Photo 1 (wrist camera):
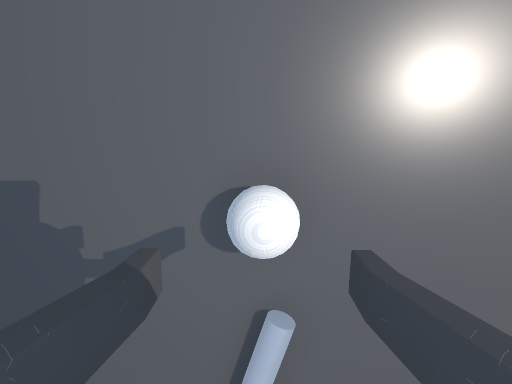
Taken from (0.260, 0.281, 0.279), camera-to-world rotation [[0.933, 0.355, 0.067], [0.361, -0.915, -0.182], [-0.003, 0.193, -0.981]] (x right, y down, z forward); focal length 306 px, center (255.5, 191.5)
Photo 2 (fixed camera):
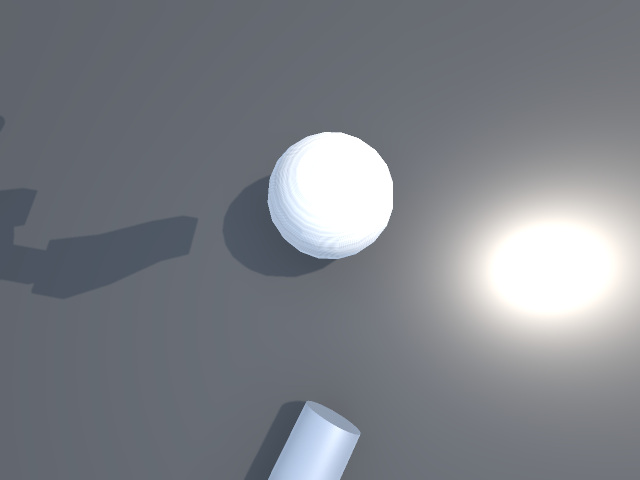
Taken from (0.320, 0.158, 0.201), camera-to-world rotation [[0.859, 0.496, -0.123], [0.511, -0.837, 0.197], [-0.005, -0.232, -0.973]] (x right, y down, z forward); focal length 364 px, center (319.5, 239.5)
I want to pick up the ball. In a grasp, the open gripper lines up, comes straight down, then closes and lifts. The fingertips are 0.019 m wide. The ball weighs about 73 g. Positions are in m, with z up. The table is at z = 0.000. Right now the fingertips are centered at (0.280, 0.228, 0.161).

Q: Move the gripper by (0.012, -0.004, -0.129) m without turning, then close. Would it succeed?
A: Yes
